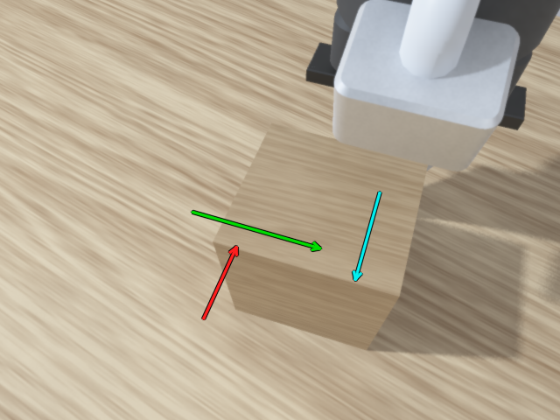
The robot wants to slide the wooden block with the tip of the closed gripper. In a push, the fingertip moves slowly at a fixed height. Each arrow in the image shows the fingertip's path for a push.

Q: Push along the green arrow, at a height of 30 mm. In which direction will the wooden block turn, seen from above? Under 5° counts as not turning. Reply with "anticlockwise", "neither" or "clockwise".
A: neither
